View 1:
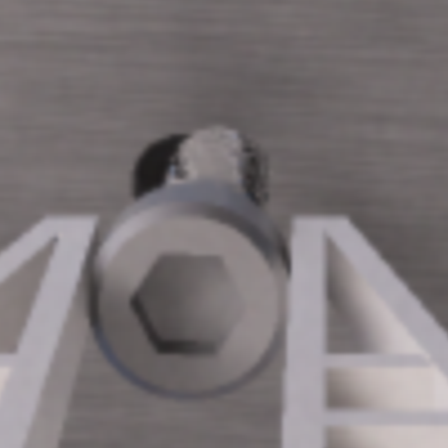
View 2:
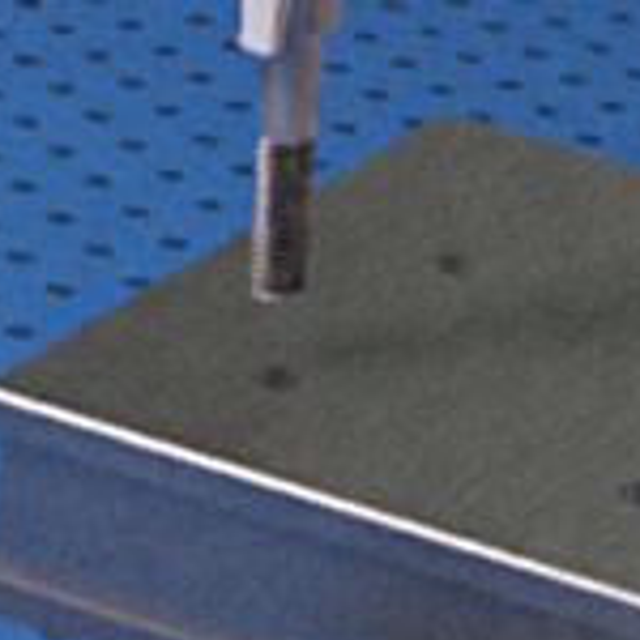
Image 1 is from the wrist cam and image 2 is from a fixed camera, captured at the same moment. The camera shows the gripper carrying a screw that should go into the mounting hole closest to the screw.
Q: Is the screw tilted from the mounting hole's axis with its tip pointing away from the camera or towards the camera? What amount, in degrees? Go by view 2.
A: towards, 1°
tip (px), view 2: [276, 291]
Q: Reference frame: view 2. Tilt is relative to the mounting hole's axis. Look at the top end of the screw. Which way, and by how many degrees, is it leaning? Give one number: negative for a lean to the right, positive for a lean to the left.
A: +3°
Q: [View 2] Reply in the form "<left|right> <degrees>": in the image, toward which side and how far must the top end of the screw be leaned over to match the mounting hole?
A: right 3
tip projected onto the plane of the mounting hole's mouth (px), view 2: [267, 363]
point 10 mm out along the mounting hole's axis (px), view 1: [176, 214]
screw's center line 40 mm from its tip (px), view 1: [193, 284]
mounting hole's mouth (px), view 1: [183, 184]
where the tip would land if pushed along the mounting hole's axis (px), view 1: [225, 144]
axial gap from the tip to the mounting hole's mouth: 11 mm
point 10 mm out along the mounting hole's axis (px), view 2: [288, 311]
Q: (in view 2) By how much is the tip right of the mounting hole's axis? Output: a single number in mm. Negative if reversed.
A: -2
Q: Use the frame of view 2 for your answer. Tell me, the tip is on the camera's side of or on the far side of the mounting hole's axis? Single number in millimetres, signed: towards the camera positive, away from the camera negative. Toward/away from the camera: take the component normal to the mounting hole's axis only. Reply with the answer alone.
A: -5
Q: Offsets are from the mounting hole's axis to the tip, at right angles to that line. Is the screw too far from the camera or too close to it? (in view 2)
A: Too far from the camera, by 5 mm.
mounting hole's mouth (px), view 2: [279, 378]
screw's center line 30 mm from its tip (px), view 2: [291, 81]
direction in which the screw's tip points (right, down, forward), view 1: [0.00, -0.22, 0.98]
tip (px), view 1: [220, 174]
